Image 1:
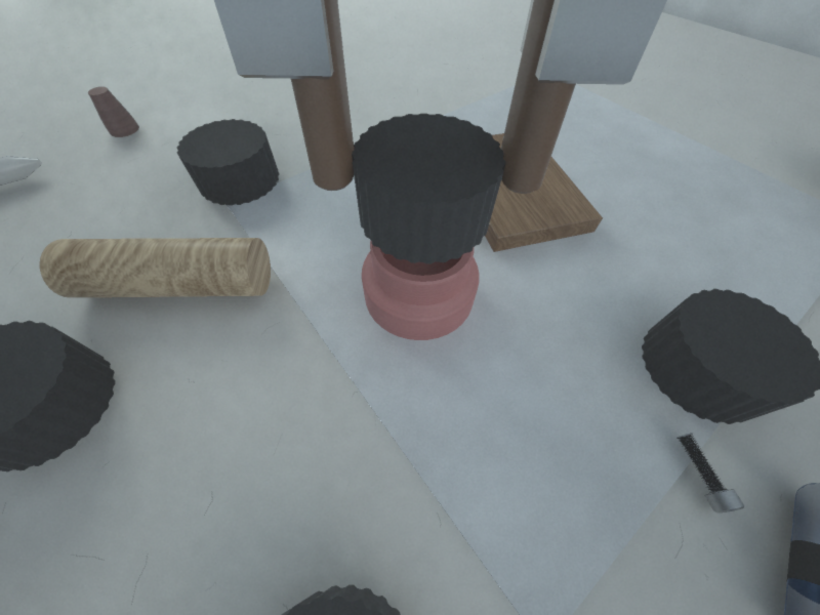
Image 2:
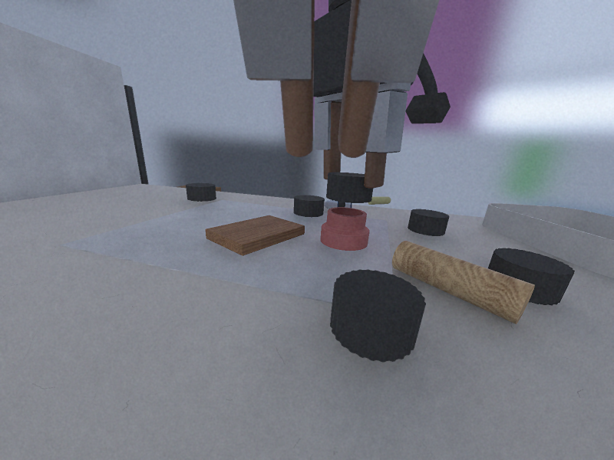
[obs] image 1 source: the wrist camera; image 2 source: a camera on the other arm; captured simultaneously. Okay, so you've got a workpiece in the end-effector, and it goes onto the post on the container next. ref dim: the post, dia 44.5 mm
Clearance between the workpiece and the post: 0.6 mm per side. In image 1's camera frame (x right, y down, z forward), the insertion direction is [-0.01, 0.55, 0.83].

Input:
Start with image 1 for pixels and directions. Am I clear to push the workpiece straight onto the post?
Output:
Yes. It's lined up and straight, so slide it straight on.
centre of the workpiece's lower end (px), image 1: [424, 214]
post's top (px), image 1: [422, 241]
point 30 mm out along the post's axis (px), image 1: [426, 181]
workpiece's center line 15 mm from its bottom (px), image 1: [426, 181]
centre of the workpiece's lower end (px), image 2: [348, 198]
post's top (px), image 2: [347, 211]
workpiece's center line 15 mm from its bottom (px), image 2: [350, 184]
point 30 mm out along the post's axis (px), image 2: [350, 184]
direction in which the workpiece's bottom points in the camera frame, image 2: [-0.06, 0.94, 0.33]
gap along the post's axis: 14.8 mm
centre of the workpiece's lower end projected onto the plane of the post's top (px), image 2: [347, 211]
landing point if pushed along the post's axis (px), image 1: [422, 241]

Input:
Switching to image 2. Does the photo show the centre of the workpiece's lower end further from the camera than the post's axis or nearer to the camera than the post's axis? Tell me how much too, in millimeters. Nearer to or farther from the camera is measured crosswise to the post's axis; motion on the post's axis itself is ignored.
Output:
0.1 mm further
